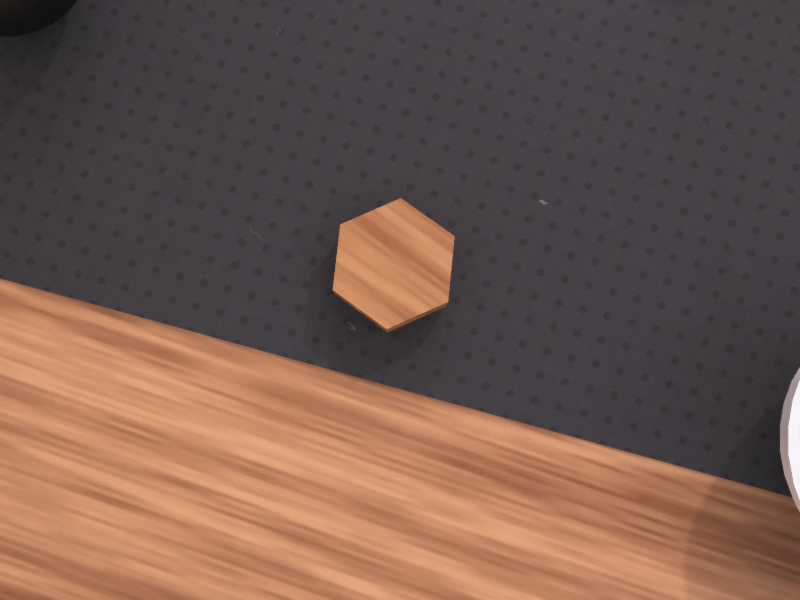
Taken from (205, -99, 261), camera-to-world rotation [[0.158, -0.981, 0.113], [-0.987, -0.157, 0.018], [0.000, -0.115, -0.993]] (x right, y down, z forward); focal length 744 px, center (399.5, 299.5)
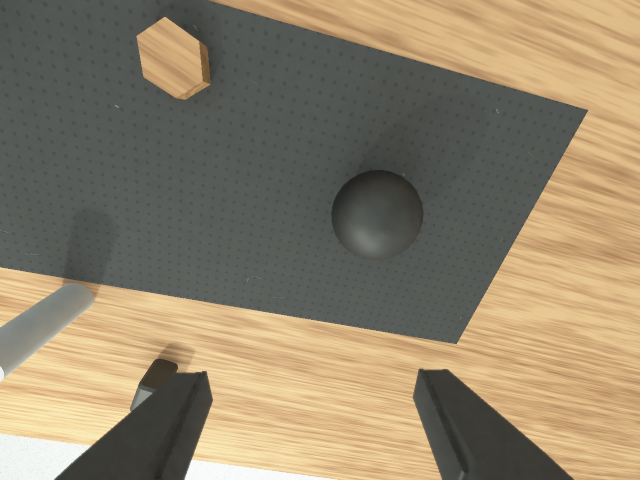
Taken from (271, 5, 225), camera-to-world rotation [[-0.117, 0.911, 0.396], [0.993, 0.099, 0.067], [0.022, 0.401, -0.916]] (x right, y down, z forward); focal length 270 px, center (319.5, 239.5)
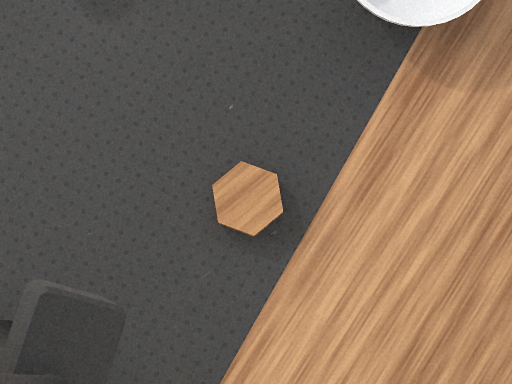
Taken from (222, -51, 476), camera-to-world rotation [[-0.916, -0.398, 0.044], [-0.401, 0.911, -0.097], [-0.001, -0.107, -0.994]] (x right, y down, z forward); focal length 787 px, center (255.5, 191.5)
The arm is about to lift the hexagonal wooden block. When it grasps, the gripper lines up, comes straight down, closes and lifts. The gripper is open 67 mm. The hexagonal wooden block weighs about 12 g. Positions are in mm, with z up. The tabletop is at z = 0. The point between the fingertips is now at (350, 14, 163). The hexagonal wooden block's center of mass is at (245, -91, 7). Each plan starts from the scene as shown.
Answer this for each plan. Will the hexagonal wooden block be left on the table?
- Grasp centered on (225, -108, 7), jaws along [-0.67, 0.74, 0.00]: Yes.
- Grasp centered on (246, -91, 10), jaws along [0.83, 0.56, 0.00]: No.
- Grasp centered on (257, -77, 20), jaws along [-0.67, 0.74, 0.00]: Yes.
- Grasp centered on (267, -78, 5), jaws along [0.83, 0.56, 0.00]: Yes.
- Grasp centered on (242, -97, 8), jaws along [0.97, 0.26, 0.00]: No.
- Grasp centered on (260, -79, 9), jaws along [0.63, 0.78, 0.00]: Yes.
